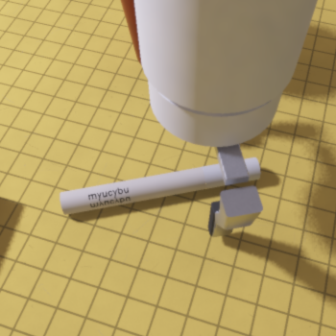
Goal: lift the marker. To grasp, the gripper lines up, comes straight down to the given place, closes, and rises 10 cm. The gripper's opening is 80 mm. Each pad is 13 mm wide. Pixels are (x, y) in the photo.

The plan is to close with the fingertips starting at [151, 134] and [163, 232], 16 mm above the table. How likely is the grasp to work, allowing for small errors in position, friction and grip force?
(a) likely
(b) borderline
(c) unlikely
c
